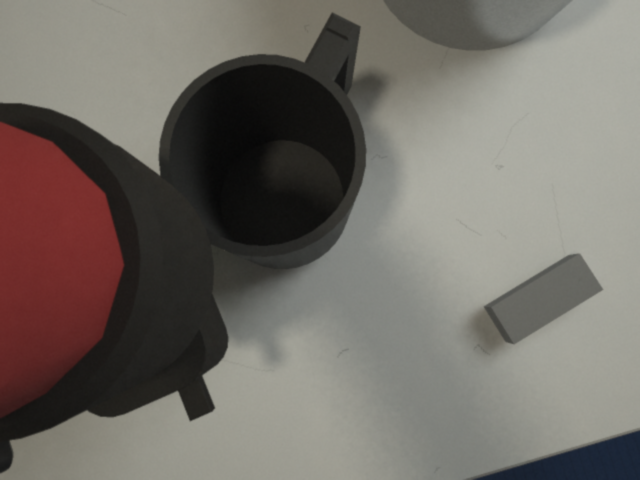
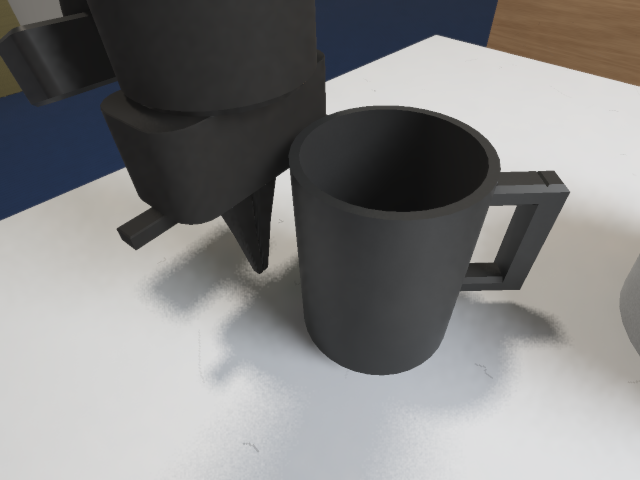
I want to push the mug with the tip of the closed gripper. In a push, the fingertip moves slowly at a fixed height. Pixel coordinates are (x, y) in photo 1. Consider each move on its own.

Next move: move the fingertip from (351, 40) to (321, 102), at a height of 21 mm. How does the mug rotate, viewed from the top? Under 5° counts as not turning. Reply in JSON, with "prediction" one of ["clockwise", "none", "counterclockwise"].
{"prediction": "none"}

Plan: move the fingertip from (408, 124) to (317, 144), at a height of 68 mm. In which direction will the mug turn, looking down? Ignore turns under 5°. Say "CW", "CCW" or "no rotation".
no rotation

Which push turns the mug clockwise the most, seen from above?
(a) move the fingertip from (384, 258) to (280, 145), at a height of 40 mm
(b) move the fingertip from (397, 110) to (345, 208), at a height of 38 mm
(b)
